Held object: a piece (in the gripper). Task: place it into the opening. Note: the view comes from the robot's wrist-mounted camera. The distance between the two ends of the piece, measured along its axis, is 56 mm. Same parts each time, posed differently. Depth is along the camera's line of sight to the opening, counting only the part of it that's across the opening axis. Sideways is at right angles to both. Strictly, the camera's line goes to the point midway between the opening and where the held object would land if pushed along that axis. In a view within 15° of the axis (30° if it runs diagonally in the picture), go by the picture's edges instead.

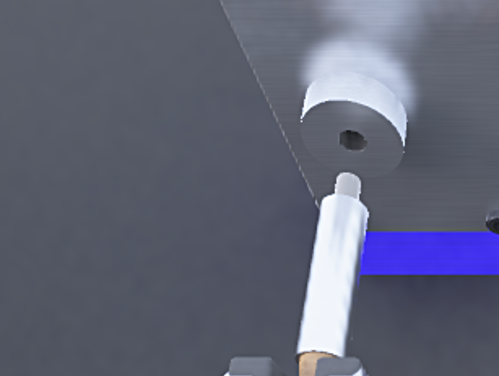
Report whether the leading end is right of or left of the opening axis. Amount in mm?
0 mm

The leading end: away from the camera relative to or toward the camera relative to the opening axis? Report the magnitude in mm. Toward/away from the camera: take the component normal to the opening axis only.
1 mm away

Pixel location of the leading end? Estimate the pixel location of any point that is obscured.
(349, 180)

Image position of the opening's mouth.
(352, 141)

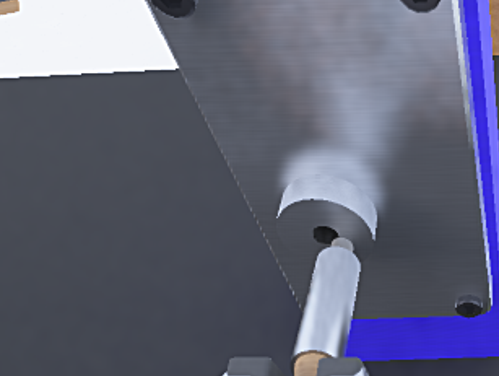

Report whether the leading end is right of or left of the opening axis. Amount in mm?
4 mm right

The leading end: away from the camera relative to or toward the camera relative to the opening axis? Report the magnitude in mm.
1 mm away

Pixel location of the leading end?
(342, 246)

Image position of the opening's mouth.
(325, 235)

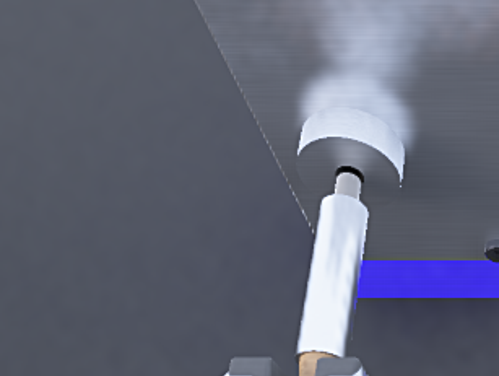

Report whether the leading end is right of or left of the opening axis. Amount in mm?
0 mm

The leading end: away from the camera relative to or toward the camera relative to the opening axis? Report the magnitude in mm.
0 mm

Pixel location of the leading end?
(349, 180)

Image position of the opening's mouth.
(349, 176)

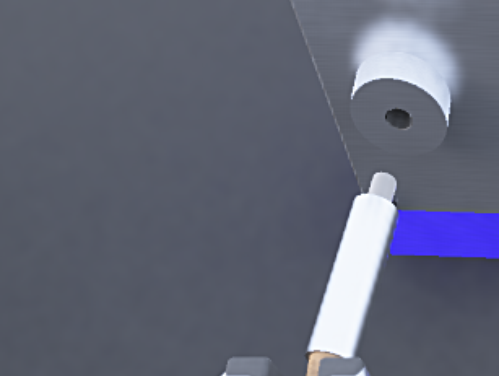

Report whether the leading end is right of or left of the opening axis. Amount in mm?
1 mm left

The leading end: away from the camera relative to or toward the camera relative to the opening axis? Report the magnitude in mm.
2 mm toward

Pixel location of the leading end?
(385, 180)

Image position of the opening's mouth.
(399, 119)

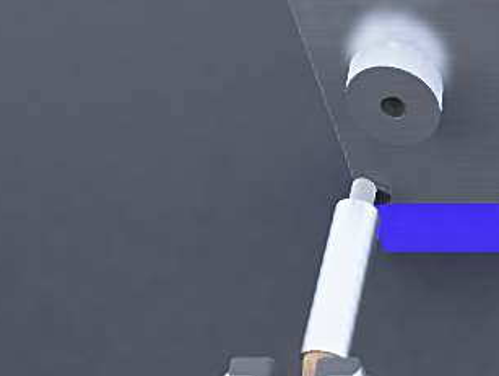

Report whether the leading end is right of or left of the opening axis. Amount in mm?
3 mm left

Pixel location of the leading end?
(364, 186)

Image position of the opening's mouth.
(393, 107)

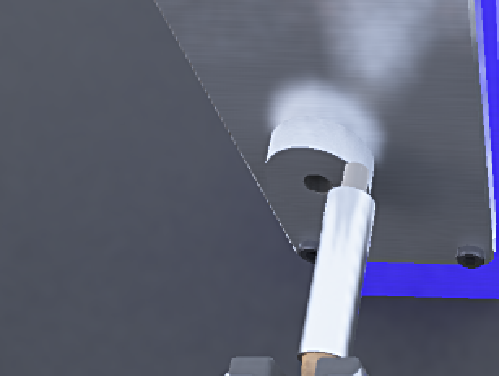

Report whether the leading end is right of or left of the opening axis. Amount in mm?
6 mm right

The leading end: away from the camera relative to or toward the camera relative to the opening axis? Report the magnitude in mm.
7 mm toward

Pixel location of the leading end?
(357, 169)

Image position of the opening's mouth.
(318, 184)

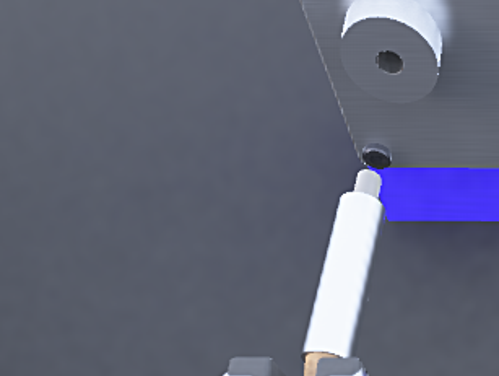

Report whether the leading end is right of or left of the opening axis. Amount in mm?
0 mm

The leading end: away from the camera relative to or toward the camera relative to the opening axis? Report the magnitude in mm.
4 mm away

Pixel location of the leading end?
(369, 177)

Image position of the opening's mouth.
(389, 62)

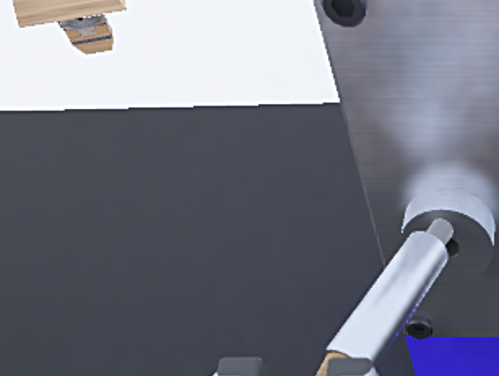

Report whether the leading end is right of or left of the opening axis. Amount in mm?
1 mm left

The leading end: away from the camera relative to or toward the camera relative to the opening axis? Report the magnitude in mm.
6 mm toward

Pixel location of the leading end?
(443, 227)

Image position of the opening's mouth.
(447, 247)
